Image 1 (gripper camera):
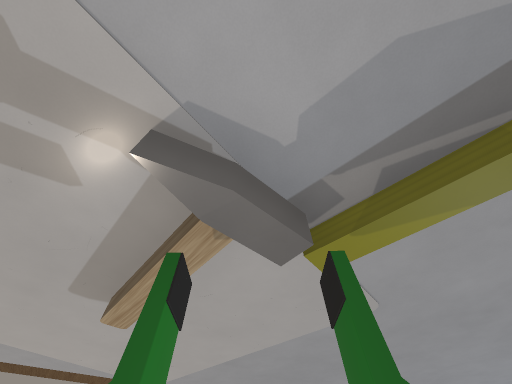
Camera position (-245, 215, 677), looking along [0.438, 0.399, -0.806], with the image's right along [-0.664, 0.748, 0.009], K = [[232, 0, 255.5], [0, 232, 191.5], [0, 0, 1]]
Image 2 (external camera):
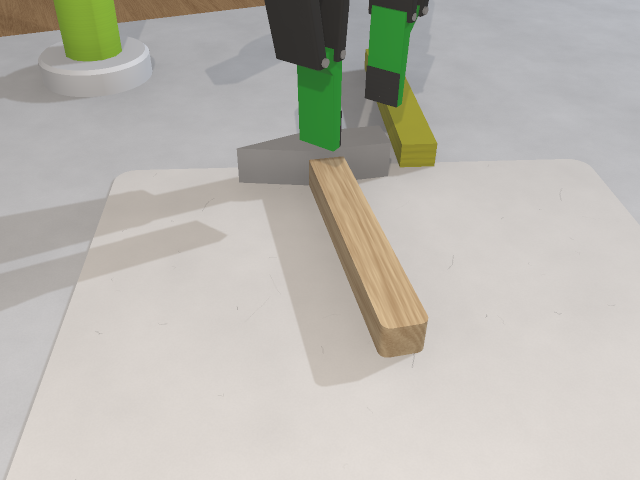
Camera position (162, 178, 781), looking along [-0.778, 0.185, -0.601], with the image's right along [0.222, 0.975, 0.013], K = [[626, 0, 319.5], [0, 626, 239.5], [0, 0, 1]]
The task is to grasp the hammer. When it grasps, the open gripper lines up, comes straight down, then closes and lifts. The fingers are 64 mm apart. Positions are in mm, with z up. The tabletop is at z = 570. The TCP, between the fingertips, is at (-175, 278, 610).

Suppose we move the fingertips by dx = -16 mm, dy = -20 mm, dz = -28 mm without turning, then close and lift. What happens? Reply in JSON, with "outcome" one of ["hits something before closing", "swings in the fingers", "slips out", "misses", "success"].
{"outcome": "hits something before closing"}

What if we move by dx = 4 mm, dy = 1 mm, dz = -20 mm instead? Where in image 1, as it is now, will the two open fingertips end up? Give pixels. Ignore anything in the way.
(194, 241) and (310, 240)

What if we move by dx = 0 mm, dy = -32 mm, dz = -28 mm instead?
(146, 196) and (270, 195)

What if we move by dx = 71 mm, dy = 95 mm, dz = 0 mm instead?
(245, 360) and (328, 359)

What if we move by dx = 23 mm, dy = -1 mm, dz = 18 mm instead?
(149, 327) and (291, 325)

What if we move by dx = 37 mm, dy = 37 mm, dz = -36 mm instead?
(215, 270) and (303, 269)
